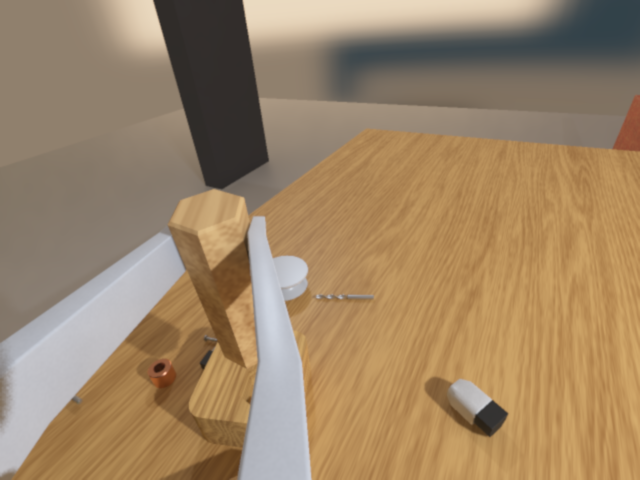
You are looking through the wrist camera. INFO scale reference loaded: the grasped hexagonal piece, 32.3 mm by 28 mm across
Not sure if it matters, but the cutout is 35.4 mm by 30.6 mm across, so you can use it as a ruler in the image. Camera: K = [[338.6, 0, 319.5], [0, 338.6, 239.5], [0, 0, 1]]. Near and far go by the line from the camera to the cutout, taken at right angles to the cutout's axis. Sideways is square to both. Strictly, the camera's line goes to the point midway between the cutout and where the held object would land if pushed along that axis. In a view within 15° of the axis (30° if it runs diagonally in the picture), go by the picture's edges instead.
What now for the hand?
Swing the grasped hexagonal piece's tail end 6.3 degrees away from the camera, pivoting on its tip. Turn it 10.4 degrees clockwise, as seen from its tail end. Shift the grasped hexagonal piece 2 mm right. Then guide it straight in.
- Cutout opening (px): [264, 384]
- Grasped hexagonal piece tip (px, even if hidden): [250, 344]
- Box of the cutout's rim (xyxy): [239, 363, 289, 409]
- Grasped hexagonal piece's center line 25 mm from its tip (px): [242, 319]
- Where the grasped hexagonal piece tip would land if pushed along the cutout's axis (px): [262, 386]
